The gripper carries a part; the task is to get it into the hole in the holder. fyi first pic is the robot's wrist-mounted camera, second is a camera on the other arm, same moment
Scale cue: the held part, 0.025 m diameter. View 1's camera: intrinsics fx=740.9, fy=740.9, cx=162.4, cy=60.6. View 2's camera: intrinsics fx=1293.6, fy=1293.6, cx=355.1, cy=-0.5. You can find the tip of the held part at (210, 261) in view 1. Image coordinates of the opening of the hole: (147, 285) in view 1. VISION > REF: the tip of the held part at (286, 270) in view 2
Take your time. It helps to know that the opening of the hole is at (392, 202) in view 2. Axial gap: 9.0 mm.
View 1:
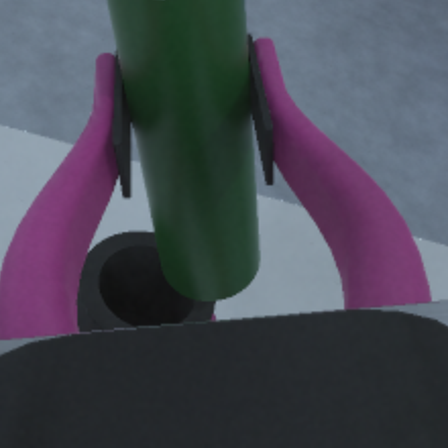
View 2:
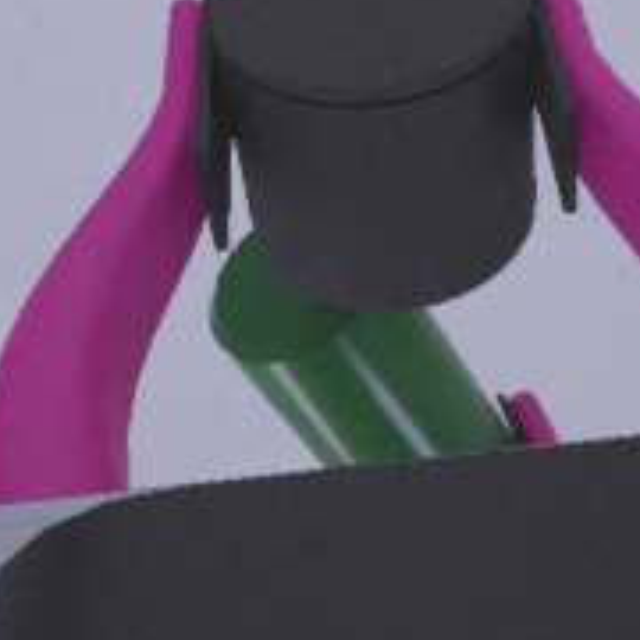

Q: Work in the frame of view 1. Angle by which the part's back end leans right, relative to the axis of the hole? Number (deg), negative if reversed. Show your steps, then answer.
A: Tip at (210, 261)
50 mm back along its center line: (192, 120)
If it were straight, that would be at (268, 113)
The difference has a component of 69.5 px left
At about 4.78 px/mm, that's 69.5 / 4.78 = 14.5 mm
Its back end leans asin(14.5 / 50) = 17° that way, so its tip points right
=> -17
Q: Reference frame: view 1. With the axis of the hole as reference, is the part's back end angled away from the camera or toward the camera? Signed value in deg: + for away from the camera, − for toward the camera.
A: -9
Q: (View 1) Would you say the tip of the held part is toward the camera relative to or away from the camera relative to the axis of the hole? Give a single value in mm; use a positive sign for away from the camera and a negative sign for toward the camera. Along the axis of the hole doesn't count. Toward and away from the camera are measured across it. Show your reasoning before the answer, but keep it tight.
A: View 1: tip at (210, 261), hole at (147, 285)
View 2: tip at (286, 270), hole at (392, 202)
Let g be the gap along the axis, d the offset away from view 1's camera, and s the offset to the right in view 1
s ≈ 12.9 mm
In view 1 it looks 10.5 mm out along the axis: 0.61 g + 0.79 d - 0.04 s = 10.5
In view 2 it looks 7.1 mm out along the axis: 0.71 g - 0.6 d + 0.38 s = 7.1
Solving: g = 9.0 mm, d = 7.0 mm
=> 7.0
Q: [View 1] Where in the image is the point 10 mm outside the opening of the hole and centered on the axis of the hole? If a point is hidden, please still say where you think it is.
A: (155, 260)
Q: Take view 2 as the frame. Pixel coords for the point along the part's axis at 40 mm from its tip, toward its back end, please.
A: (408, 431)
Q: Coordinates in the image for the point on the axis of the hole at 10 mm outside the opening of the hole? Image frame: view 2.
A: (399, 257)
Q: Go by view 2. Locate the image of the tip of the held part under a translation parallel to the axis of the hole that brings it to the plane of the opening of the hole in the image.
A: (277, 221)
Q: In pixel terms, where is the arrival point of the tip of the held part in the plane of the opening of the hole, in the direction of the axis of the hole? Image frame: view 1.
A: (202, 283)
